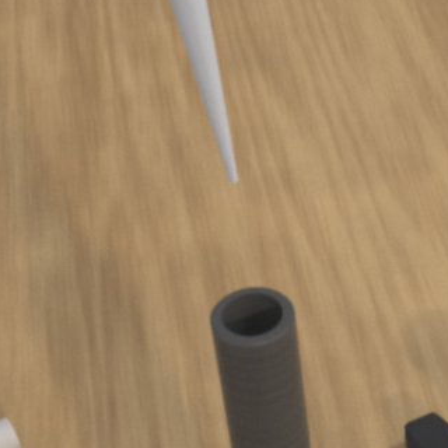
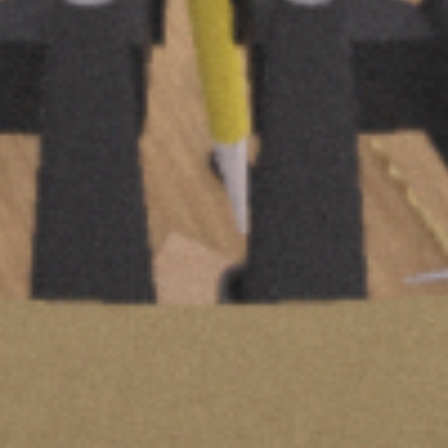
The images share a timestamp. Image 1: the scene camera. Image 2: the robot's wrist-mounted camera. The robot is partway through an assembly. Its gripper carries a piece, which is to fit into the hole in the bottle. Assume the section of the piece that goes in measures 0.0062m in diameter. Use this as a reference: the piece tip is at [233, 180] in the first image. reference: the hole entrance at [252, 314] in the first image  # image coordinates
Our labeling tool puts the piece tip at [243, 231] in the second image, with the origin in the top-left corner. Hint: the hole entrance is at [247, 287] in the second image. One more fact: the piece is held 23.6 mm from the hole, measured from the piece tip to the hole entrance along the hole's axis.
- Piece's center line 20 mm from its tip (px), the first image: [206, 70]
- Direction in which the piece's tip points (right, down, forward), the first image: [0.15, 0.76, 0.64]
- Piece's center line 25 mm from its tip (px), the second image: [235, 180]
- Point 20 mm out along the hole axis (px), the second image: [250, 255]
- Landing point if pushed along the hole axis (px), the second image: [239, 270]
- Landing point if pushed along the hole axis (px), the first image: [250, 294]
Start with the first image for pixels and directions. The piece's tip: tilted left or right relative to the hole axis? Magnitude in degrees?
Right, 5°
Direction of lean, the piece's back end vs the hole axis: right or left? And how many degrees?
Left, 5°
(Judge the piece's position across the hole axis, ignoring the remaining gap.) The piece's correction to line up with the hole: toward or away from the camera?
Toward
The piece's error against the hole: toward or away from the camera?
Away
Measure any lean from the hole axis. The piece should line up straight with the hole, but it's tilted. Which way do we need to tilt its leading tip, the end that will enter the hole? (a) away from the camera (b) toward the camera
a
